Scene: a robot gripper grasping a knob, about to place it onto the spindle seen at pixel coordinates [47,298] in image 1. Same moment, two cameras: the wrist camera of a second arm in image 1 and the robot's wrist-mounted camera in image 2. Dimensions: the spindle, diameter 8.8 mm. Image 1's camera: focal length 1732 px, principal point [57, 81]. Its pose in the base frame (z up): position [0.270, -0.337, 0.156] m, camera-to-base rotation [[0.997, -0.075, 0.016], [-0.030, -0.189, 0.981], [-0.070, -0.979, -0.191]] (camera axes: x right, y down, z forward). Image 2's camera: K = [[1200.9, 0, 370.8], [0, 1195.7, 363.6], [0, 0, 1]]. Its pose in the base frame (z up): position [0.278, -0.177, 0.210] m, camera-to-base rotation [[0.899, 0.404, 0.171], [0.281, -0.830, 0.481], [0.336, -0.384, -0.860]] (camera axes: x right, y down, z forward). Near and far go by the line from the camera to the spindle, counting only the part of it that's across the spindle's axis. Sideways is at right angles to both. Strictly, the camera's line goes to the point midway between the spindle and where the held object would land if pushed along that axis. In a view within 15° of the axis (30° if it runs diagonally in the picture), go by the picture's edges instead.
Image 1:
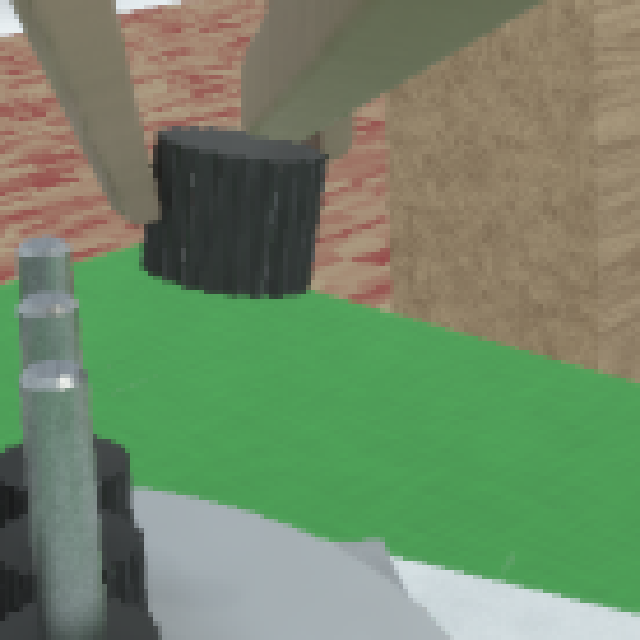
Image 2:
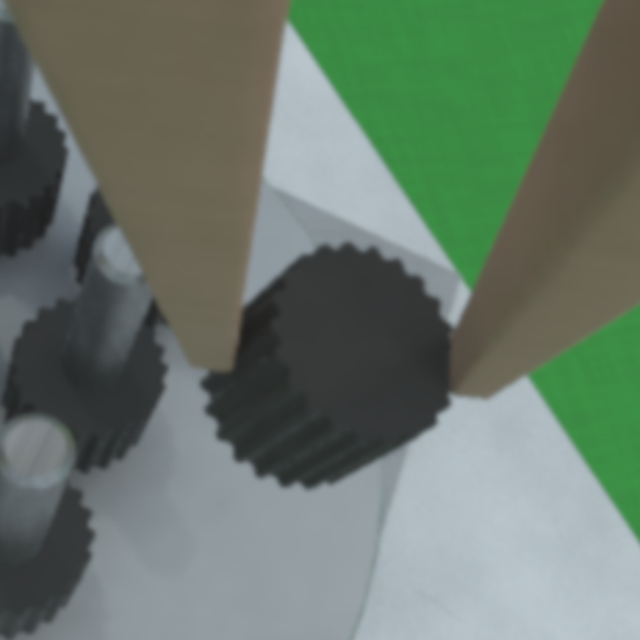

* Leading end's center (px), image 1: [224, 275]
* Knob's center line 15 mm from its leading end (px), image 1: [238, 164]
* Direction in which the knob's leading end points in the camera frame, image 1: [-0.11, 0.98, 0.14]
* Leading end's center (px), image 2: [291, 395]
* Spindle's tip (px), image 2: [131, 249]
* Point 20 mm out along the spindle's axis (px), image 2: [162, 163]
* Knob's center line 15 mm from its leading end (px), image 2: [355, 350]
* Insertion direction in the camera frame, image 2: [-0.34, 0.38, 0.86]
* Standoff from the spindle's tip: 5.3 mm
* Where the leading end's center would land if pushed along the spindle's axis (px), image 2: [279, 411]
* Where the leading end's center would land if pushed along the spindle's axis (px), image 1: [226, 313]
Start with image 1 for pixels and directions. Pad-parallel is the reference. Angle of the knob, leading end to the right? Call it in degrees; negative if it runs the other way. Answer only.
-21
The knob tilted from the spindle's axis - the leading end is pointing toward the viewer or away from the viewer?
Toward
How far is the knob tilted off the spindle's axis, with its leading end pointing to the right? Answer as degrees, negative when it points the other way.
-10
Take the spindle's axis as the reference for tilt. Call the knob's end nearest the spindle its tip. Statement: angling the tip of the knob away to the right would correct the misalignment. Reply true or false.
true
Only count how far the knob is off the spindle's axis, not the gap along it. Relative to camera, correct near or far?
Far
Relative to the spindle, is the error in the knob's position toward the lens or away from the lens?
Toward the lens
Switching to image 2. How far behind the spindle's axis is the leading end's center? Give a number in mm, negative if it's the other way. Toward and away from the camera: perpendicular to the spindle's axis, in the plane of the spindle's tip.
-10.2
